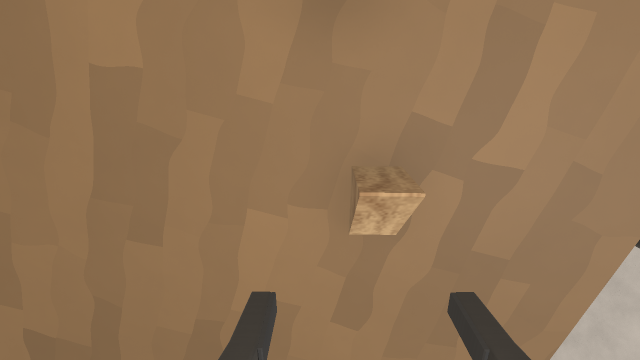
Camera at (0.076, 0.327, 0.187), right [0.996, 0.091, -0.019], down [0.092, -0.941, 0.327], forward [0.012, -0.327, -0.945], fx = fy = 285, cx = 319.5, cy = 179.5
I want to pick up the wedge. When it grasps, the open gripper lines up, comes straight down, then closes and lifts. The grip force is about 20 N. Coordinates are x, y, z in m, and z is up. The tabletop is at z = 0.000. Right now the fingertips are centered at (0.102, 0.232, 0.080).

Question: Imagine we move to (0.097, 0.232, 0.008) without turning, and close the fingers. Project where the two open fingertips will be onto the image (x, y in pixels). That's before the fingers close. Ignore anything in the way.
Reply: (285, 227) and (399, 226)

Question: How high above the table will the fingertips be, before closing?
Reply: 0.008 m

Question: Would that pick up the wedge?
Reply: No.

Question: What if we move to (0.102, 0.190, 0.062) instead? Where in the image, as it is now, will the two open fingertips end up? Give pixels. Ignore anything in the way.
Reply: (278, 337) and (418, 338)

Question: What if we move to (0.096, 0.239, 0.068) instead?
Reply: (269, 271) and (431, 271)

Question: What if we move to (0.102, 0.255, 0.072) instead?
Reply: (281, 250) and (453, 250)

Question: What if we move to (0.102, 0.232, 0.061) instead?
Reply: (282, 275) and (433, 276)

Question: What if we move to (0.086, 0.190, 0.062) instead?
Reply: (250, 335) and (390, 335)

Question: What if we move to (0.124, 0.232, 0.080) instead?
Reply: (323, 305) and (495, 306)

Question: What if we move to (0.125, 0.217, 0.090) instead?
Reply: (322, 347) and (501, 348)

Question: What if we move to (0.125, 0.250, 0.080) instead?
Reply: (330, 272) and (510, 272)
